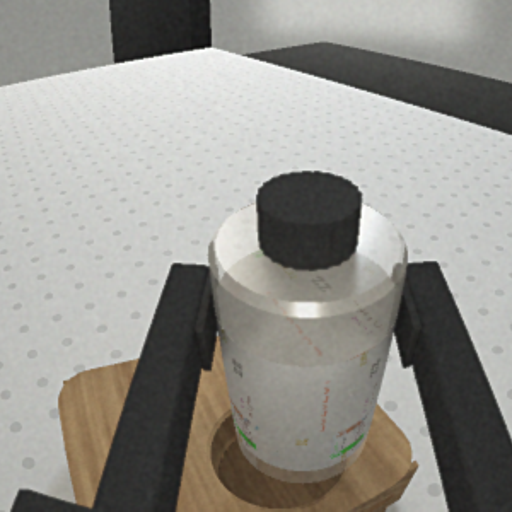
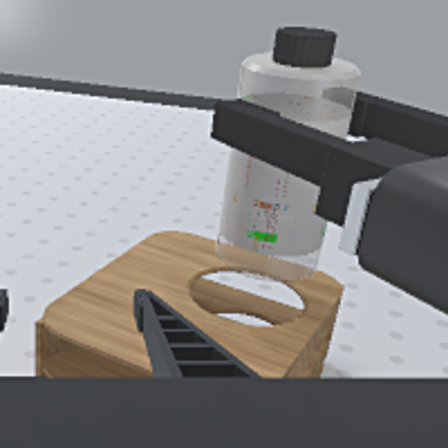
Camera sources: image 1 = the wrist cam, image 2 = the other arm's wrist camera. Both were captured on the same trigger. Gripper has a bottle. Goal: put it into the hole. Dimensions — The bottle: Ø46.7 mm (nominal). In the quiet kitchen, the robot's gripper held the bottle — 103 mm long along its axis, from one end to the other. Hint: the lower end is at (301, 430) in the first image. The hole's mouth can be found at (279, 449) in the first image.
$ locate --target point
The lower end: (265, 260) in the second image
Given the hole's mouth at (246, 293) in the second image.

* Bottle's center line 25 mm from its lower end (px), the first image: (303, 395)
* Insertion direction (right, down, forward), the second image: [-0.02, 0.88, 0.47]
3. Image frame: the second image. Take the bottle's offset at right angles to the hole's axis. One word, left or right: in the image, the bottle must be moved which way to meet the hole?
left
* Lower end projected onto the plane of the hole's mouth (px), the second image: (259, 289)
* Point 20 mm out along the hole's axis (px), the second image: (252, 256)
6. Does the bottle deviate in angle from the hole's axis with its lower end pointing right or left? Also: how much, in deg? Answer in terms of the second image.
0 degrees
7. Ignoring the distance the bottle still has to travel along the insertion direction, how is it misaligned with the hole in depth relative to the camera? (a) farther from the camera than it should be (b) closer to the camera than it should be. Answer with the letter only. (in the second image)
a
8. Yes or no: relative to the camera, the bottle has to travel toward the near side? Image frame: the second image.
Yes
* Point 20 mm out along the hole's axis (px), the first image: (278, 426)
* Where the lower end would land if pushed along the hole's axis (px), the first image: (301, 448)
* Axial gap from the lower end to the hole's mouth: 16 mm
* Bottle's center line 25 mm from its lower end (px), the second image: (274, 211)
